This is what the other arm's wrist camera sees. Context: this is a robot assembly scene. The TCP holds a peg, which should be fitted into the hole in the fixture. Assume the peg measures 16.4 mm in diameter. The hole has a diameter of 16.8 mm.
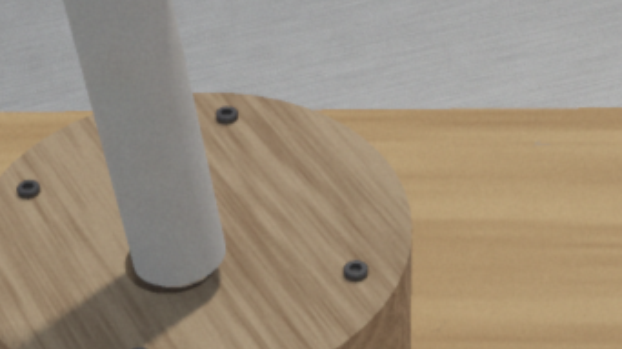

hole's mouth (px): (171, 261)
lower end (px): (181, 264)
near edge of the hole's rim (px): (175, 293)
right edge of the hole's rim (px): (218, 254)
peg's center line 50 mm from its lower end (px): (121, 13)
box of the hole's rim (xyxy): [124, 229, 218, 293]
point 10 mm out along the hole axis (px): (165, 218)
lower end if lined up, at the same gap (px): (170, 251)

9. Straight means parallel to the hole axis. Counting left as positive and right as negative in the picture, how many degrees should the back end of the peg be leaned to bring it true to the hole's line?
-5°

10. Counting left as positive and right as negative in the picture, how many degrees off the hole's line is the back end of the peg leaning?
5°

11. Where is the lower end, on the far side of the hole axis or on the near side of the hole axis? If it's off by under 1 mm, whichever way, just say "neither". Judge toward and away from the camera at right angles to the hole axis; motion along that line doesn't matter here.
near side

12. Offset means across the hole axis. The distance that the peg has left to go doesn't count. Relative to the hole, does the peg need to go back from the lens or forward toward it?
Back from the lens, 4 mm.

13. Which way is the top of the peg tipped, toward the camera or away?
away

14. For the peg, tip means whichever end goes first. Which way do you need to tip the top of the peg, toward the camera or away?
toward
